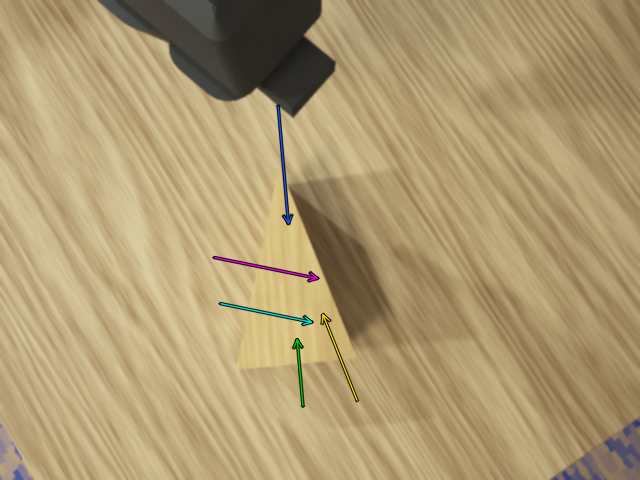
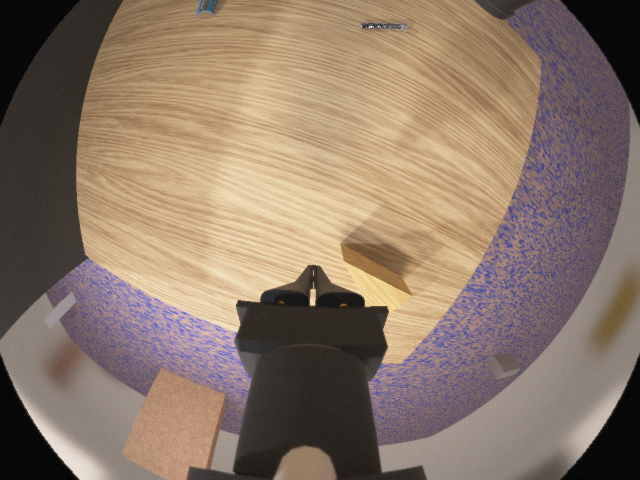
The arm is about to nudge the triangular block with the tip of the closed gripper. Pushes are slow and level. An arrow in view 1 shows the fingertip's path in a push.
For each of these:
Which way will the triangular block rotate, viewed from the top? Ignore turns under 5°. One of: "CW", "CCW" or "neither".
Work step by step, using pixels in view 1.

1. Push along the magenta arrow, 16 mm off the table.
Center of mass: [293, 294]
Path: [214, 257] to [317, 278]
Looking along the push, its line passes 10 mm left of the center of mass.
Pushing on the left turns it clockwise.
Answer: CW
